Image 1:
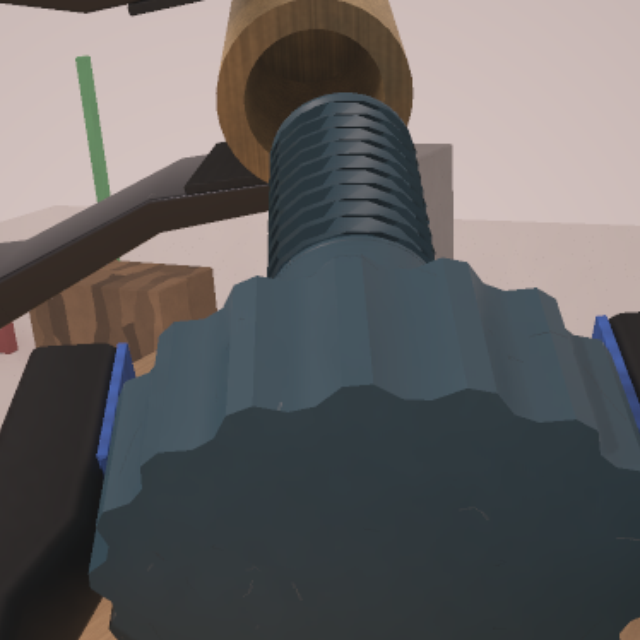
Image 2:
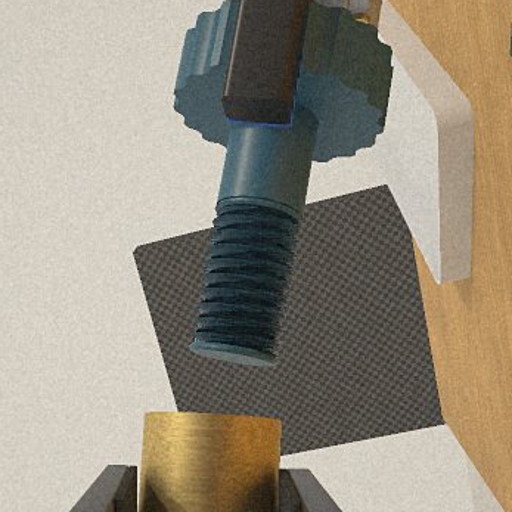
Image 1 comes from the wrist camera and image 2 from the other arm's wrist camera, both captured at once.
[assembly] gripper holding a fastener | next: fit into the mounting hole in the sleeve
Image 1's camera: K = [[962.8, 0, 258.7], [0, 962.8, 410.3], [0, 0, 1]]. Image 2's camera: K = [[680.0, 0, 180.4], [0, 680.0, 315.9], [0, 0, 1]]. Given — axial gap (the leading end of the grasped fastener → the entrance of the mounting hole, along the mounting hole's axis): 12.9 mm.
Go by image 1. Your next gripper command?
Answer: Tilt the fastener's back end 7.7° toward the camera, pivoting on its leading end. Move the fastener 3.1 mm left and 3.4 mm toward the camera. Then push it straight in.
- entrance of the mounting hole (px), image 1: (314, 101)
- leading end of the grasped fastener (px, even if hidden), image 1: (341, 157)
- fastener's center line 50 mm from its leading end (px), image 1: (362, 420)
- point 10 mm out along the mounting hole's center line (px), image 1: (315, 127)
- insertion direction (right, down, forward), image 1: [0.02, -0.60, 0.80]
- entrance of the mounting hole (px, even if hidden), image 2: (212, 417)
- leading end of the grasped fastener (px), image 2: (232, 358)
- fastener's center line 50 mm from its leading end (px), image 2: (271, 142)
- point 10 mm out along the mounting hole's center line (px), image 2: (214, 369)
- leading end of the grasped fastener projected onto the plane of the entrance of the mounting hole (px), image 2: (230, 418)
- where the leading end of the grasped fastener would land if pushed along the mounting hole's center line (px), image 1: (337, 122)
